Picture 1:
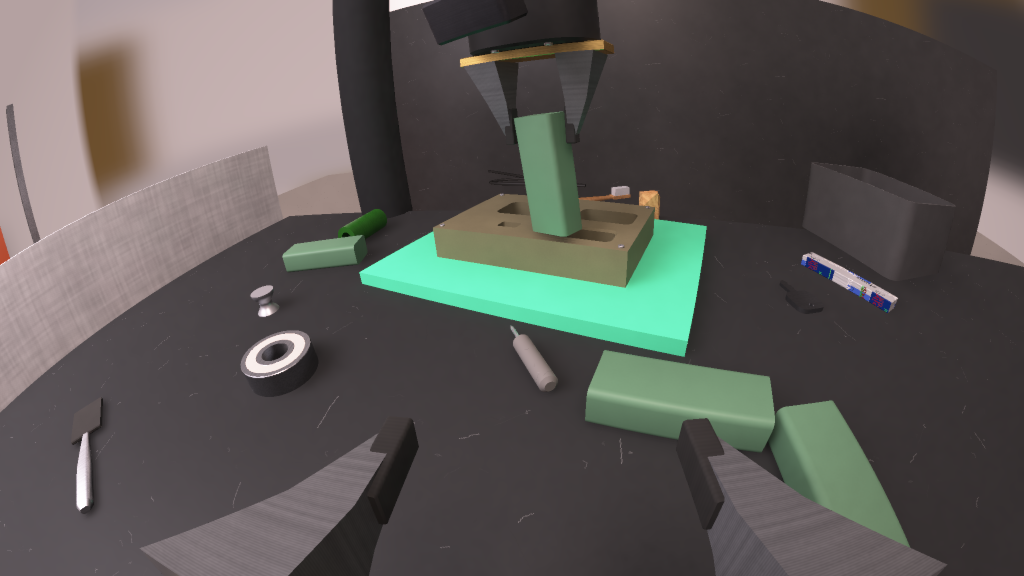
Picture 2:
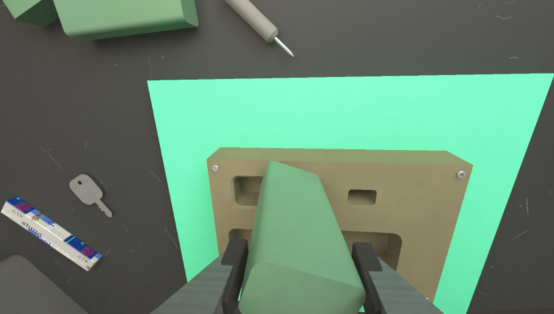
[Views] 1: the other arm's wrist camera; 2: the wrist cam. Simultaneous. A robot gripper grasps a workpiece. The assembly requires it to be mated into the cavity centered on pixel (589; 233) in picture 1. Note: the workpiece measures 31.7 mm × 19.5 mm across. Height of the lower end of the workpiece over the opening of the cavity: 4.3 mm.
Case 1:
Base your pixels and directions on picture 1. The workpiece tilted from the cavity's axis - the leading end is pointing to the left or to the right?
Right
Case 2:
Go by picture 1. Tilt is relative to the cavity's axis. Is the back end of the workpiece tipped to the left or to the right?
left
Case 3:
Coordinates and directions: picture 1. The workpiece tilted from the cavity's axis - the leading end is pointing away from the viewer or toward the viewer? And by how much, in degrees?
0°
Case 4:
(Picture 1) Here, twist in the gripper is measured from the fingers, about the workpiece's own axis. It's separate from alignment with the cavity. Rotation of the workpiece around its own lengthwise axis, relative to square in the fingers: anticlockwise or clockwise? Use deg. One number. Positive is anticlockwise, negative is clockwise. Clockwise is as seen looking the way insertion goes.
-20
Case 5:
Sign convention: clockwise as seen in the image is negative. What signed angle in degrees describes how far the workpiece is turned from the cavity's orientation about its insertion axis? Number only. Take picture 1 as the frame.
-19
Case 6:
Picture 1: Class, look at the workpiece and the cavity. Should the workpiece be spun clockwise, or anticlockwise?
anticlockwise
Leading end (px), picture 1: (557, 229)
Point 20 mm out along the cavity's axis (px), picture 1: (589, 205)
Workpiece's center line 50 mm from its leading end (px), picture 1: (546, 156)
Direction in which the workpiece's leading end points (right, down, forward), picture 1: [0.17, 0.88, 0.44]
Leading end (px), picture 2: (289, 182)
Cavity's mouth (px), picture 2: (258, 193)
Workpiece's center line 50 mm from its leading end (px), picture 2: (295, 236)
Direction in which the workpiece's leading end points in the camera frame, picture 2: [0.01, -0.31, 0.95]
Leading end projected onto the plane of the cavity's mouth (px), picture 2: (290, 179)
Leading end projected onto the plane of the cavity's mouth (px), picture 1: (557, 235)
